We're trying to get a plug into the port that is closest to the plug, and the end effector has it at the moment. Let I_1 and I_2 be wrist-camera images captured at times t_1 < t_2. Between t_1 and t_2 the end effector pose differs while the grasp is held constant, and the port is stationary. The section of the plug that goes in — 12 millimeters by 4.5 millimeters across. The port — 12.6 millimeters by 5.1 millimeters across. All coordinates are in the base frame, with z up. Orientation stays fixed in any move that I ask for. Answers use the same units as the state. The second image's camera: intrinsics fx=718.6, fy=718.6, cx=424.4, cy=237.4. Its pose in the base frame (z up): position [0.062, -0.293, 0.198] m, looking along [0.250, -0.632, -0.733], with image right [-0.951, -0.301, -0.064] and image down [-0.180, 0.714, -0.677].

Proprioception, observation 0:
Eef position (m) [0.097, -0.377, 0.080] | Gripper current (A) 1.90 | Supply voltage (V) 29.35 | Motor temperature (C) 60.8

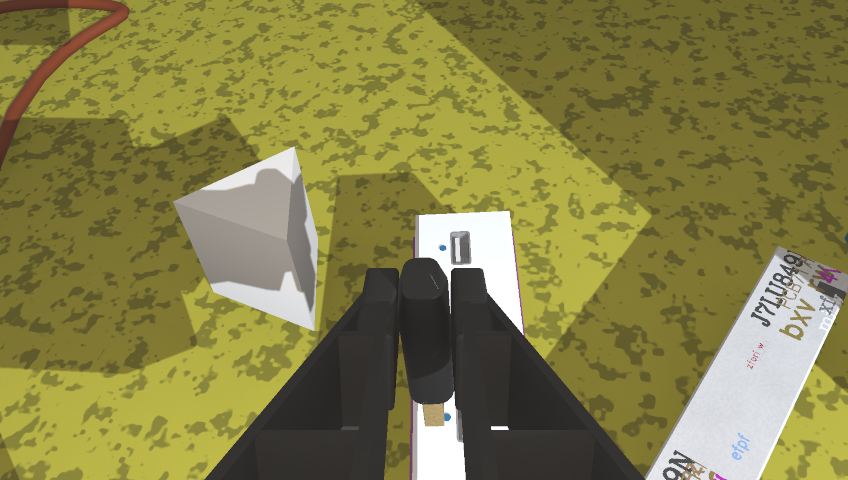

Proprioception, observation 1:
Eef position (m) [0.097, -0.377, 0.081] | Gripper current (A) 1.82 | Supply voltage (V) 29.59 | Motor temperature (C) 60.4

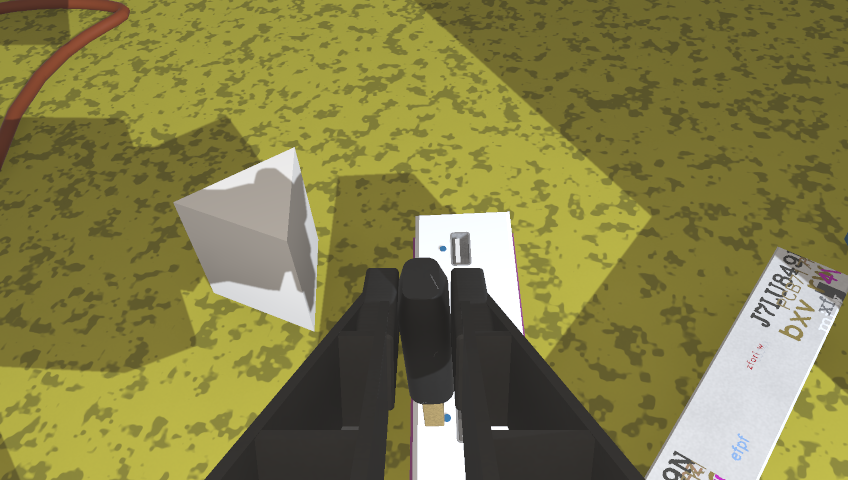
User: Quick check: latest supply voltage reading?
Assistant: 29.59 V

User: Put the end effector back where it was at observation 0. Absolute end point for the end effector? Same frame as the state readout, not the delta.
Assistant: [0.097, -0.377, 0.080]
